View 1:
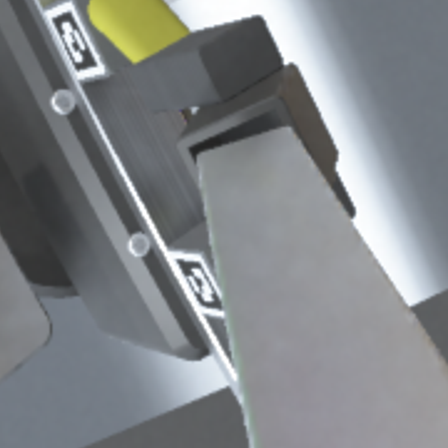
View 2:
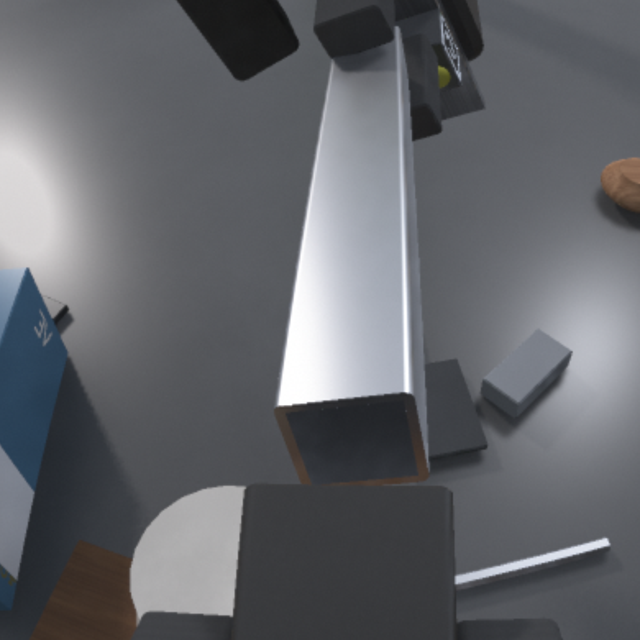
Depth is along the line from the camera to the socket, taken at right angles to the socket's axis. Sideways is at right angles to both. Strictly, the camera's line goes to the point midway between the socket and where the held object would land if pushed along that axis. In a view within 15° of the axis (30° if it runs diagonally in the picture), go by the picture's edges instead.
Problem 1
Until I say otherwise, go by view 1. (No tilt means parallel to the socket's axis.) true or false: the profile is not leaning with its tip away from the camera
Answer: false

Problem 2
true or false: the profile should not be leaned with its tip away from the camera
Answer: true

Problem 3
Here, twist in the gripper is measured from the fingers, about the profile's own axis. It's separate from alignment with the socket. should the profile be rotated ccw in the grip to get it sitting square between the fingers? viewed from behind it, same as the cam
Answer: no

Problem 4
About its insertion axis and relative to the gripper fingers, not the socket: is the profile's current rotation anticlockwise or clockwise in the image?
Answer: anticlockwise

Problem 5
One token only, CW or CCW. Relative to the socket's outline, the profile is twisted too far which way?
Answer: CW

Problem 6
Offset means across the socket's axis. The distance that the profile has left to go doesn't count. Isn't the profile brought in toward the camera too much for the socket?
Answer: Yes

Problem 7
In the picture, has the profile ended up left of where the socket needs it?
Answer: No

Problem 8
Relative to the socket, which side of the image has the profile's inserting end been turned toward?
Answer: Left
